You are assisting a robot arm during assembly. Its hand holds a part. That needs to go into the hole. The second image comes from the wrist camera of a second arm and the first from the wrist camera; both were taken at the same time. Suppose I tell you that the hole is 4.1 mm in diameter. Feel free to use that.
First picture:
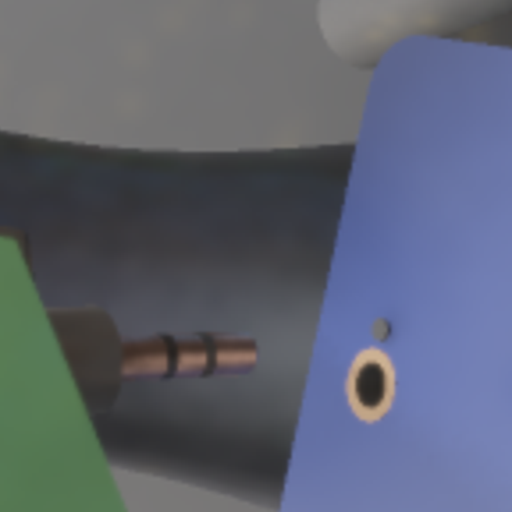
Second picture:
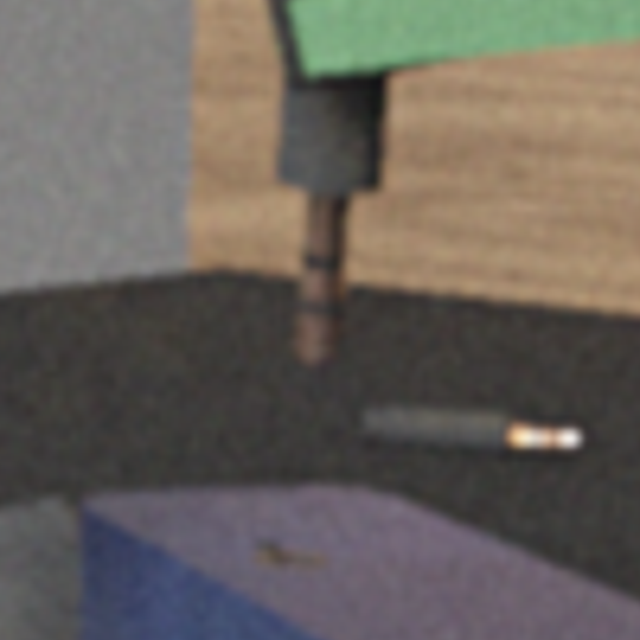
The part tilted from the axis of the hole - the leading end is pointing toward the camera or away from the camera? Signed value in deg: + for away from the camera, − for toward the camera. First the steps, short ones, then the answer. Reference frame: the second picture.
If it were straight, the part would be seen about 83° from end-on
It's seen about 75° from end-on
Its tail end leans 83 - 75 = 8° toward the camera, so its leading end points away from the camera
Answer: 8
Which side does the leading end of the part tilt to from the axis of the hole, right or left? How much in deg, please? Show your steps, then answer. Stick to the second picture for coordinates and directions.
Leading end at (316, 362)
10 mm back along its center line: (325, 235)
If it were straight, that would be at (321, 232)
The difference has a component of 4.1 px right
At about 13.01 px/mm, that's 4.1 / 13.01 = 0.3 mm
Its tail end leans asin(0.3 / 10) = 2° that way, so its leading end points left
Answer: Left, 2 deg
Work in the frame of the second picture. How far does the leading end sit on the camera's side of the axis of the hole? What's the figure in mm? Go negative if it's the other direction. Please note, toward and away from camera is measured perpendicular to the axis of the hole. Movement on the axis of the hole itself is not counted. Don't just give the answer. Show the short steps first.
The second picture: leading end at (316, 362), hole at (290, 559)
The first picture: leading end at (249, 352), hole at (371, 384)
Let g be the gap along the axis, d the offset away from the second picture's camera, and s the offset to the right in the second picture
s ≈ 1.5 mm
In the second picture it looks 15.4 mm out along the axis: 0.98 g + 0.19 d = 15.4
In the first picture it looks -1.6 mm across the axis (down is positive): -0.83 d + 0.56 s = -1.6
Solving: g = 15.1 mm, d = 2.9 mm
Answer: -2.9
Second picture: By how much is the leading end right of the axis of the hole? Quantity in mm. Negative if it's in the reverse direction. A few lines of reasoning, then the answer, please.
Leading end at (316, 362), hole at (290, 559)
Gap along the axis ≈ 15.1 mm
Pushed straight in, it lands at (309, 553)
Its miss has a component of 18.5 px right
Scale that way ≈ 12.64 px/mm
Offset = 18.5 / 12.64 = 1.5 mm
Answer: 1.5
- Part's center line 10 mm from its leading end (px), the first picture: (141, 357)
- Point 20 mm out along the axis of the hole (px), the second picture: (299, 302)
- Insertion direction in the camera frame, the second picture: [-0.06, 0.95, 0.30]
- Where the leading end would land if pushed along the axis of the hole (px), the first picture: (394, 368)
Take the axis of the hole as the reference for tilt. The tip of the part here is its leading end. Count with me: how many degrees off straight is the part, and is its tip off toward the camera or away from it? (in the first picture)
3 degrees, toward the camera.
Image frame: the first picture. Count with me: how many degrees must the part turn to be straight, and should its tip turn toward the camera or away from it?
3 degrees, away from the camera.
